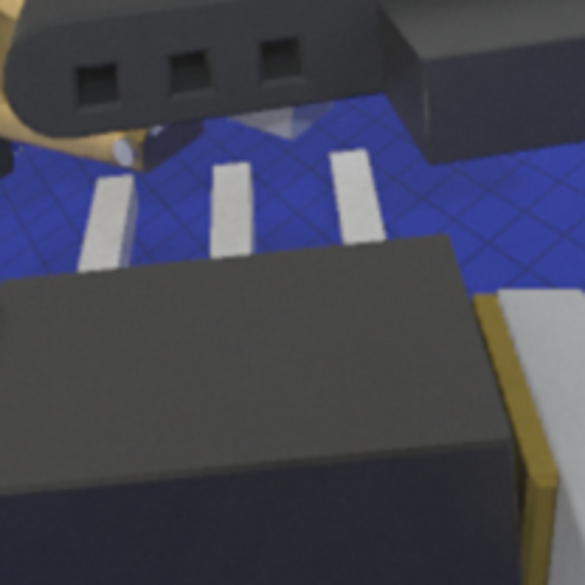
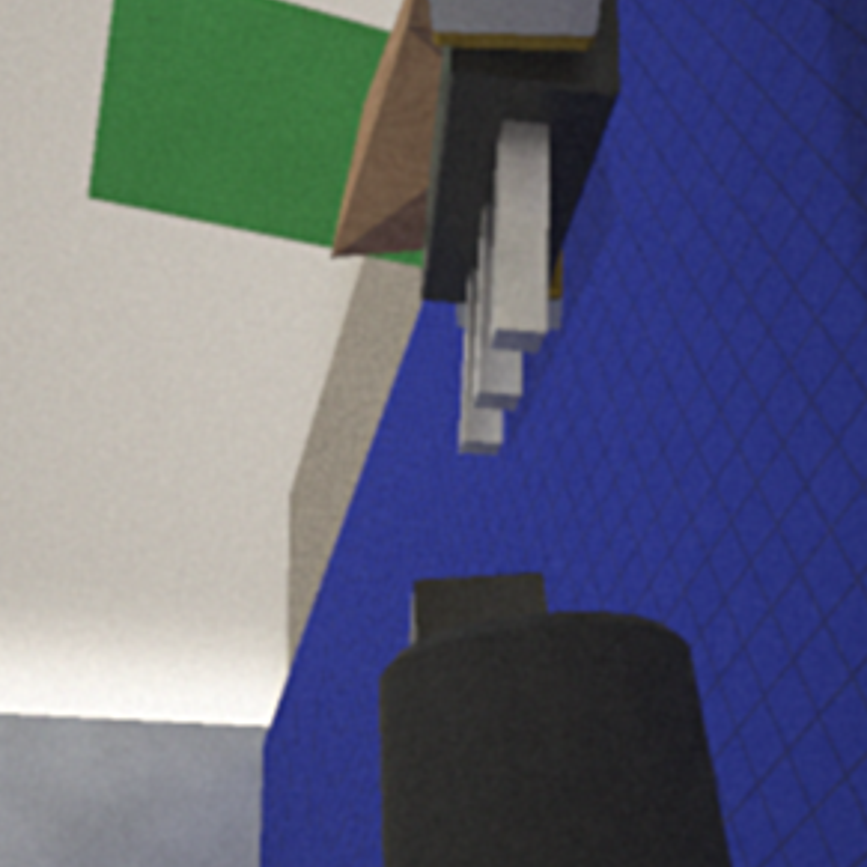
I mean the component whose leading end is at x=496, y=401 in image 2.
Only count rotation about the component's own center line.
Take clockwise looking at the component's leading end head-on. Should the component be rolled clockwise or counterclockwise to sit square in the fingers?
Counterclockwise

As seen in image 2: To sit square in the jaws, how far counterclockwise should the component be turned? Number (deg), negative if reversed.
7
